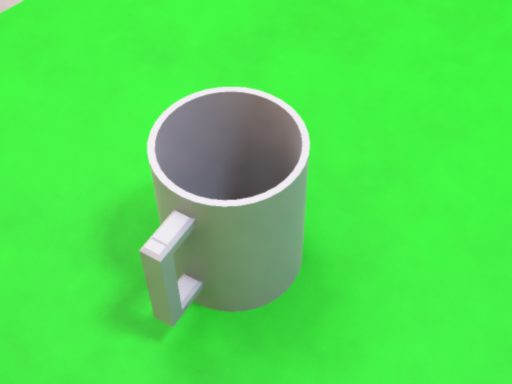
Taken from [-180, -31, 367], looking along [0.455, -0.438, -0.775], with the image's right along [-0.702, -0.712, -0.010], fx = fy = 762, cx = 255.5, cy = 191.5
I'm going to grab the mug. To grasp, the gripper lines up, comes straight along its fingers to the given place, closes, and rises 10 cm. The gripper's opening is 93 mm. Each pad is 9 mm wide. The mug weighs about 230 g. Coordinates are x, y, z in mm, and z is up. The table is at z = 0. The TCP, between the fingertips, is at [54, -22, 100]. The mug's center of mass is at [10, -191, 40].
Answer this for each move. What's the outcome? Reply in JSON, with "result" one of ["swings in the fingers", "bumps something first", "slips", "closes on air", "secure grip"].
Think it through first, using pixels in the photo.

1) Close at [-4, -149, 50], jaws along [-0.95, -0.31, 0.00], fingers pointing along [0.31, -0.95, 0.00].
Open fingertips: [105, 234] and [266, 306]
Their height above the table: 50 mm
Way in: clear.
The fingers overlap it by 17 mm from their tips.
Width at the pads: 11 mm
Once gripped, the pads press on it head-on.
Weight: about 230 g
Center of mass: [226, 217]
The pads can hold that.
Answer: {"result": "secure grip"}
